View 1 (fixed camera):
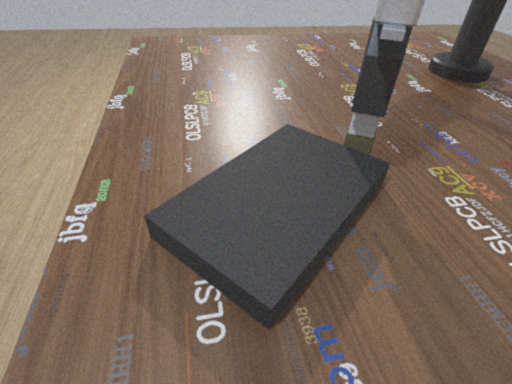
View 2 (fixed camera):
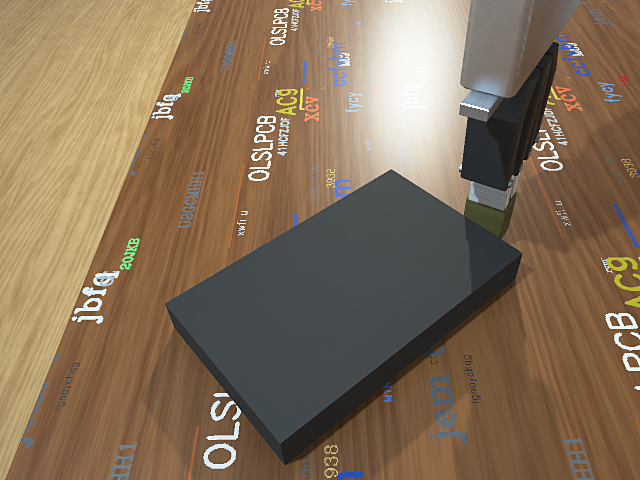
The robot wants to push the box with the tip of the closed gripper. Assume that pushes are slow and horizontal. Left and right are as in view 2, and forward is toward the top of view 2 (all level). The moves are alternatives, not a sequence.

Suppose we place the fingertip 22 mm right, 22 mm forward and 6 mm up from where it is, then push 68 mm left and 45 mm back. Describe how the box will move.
It slides along with almost no turn.

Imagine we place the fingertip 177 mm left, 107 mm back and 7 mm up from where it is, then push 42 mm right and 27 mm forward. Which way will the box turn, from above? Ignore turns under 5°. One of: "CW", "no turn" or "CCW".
no turn

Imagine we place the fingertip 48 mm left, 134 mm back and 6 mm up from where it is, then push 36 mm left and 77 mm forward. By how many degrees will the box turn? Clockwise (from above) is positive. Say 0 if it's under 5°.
0
